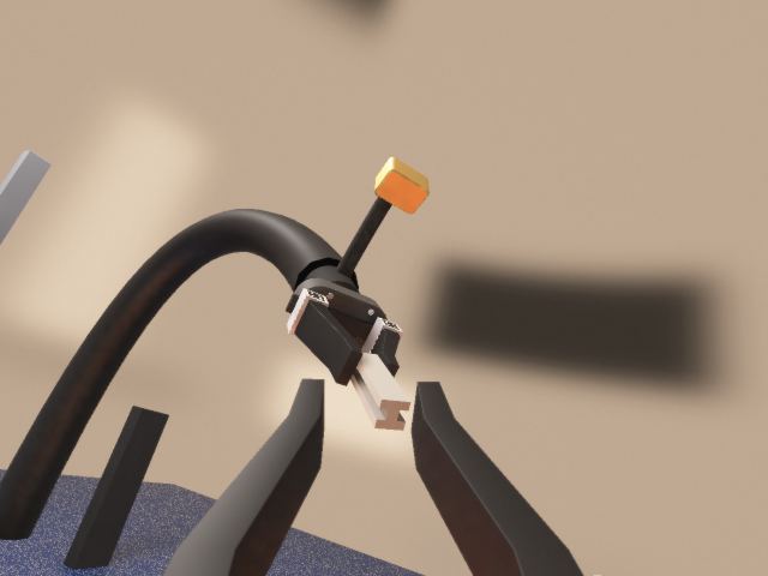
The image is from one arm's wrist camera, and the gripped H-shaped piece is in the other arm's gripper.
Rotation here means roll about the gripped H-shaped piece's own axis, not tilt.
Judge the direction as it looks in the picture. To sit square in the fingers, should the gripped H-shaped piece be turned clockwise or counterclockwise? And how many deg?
clockwise, 12.0 degrees
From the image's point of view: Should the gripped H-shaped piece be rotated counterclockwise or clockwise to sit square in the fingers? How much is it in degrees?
clockwise, 12.0 degrees
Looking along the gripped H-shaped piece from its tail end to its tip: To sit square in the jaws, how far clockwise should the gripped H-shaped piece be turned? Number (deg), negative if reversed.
-12.0
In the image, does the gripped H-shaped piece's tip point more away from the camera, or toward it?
toward
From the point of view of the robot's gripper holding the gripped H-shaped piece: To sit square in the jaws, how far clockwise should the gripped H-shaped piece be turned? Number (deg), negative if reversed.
-12.0
